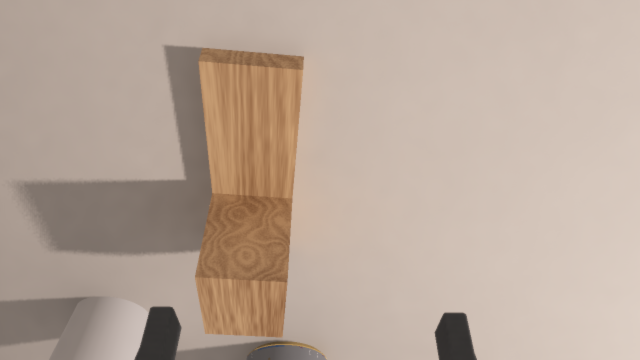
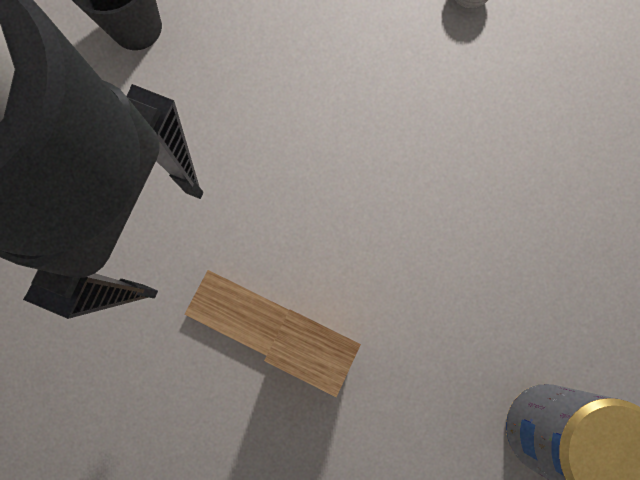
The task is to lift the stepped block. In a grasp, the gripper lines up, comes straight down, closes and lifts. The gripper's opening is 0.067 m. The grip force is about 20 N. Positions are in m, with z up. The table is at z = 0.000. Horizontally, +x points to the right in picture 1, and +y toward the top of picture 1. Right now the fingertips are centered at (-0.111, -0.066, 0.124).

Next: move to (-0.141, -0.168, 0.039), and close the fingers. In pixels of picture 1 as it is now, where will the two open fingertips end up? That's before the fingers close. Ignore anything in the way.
(197, 257) and (323, 260)

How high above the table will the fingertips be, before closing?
0.039 m

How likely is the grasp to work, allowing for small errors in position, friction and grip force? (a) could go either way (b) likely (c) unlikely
b
